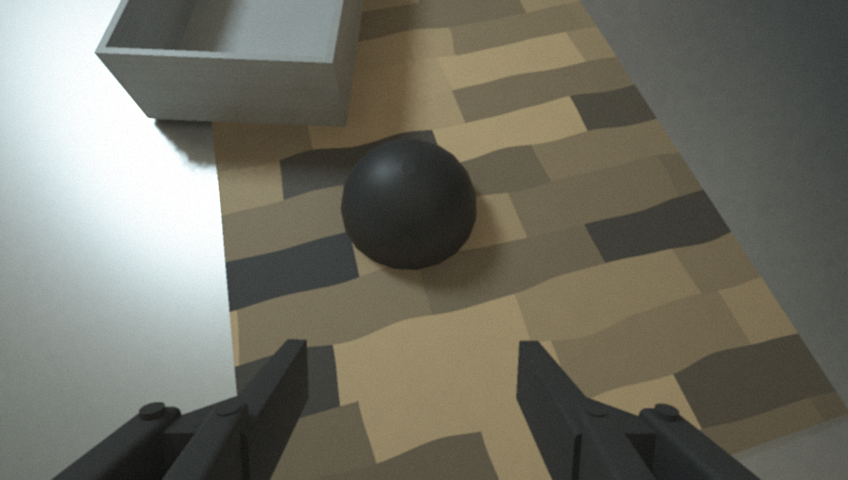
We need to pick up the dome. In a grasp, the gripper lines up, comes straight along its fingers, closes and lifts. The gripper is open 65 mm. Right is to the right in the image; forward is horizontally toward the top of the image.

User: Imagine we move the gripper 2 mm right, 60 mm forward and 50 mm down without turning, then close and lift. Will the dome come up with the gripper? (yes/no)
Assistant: no

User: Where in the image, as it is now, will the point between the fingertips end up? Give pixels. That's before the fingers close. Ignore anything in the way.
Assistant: (419, 255)

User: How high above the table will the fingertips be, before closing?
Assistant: 11 mm
